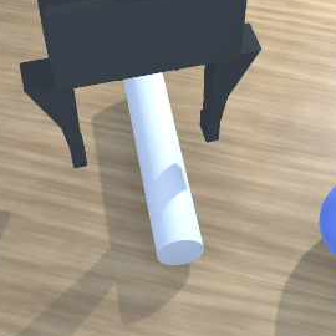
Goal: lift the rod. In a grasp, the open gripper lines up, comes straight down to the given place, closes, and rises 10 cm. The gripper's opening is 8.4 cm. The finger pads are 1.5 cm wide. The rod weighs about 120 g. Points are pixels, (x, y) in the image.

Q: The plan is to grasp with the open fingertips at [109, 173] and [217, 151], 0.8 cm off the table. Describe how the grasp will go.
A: It's held firmly, and lifts cleanly.
